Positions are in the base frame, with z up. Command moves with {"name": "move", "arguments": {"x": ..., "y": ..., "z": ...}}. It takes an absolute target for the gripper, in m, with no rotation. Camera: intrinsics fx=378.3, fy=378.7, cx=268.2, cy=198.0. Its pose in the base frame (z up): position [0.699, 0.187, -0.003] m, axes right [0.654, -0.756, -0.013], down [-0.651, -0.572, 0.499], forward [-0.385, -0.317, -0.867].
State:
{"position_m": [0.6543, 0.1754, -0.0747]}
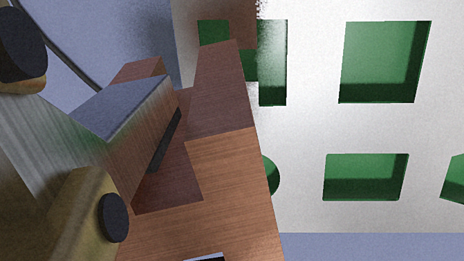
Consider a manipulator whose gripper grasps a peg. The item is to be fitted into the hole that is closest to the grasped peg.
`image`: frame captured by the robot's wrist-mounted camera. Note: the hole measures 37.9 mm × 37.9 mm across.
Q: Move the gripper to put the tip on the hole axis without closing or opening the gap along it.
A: {"name": "move", "arguments": {"x": 0.6636, "y": 0.1652, "z": -0.0747}}
